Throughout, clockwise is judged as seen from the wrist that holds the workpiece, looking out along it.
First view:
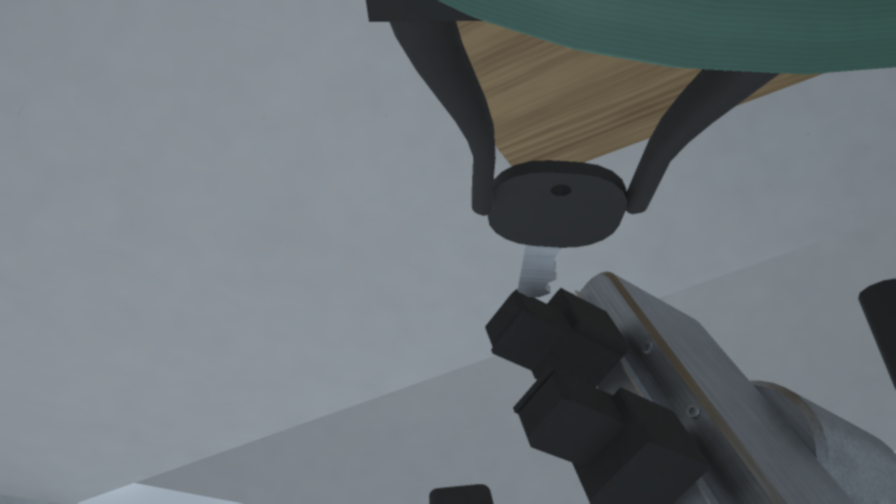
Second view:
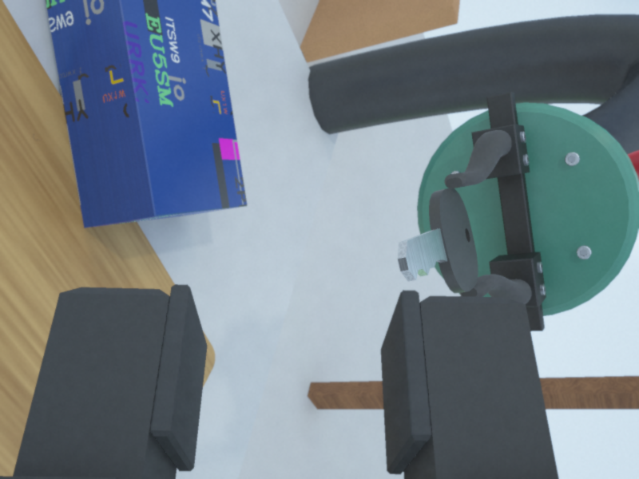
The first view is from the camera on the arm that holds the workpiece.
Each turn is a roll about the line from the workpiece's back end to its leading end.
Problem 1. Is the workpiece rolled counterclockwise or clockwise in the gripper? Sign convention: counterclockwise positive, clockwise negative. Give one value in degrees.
-5
